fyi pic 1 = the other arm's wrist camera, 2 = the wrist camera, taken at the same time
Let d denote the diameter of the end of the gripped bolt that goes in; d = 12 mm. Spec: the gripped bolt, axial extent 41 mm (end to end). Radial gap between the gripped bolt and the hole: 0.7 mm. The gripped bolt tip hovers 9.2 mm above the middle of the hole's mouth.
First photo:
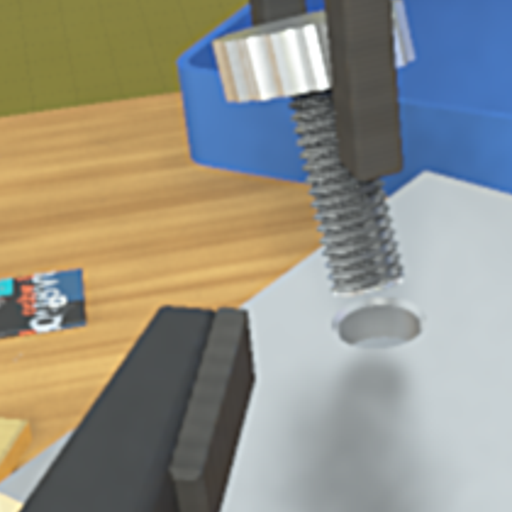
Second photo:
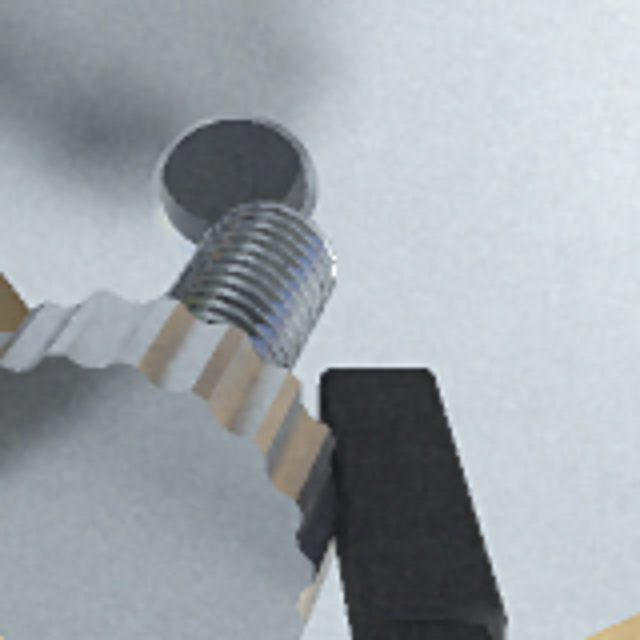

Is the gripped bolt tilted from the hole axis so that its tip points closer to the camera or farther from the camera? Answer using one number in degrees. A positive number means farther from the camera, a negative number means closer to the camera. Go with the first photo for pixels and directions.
-18
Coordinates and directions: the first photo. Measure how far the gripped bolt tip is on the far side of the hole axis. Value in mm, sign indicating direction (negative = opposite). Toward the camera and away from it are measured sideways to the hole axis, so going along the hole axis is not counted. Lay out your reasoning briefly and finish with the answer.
The first photo: tip at (368, 285), hole at (378, 322)
The second photo: tip at (272, 259), hole at (234, 191)
Let g be the gap along the axis, d the offset away from the first photo's camera, and s the offset to the right in the first photo
s ≈ -1.2 mm
In the first photo it looks 5.9 mm out along the axis: 0.84 g + 0.54 d = 5.9
In the second photo it looks 2.5 mm across the axis (right is positive): -0.88 d + 0.47 s = 2.5
Solving: g = 9.3 mm, d = -3.5 mm
Answer: -3.5
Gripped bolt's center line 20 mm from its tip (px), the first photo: (339, 159)
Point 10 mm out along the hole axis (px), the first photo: (375, 268)
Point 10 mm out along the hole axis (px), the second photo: (240, 240)
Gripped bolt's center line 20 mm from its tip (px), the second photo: (202, 378)
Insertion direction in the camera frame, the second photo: [0.00, -0.43, 0.90]
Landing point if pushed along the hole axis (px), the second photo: (264, 214)
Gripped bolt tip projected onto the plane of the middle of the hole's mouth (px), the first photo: (372, 334)
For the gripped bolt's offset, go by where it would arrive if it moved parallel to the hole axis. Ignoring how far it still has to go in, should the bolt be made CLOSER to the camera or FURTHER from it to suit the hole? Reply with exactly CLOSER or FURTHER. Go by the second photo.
CLOSER
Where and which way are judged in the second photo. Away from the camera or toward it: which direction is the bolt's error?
Away from the camera.
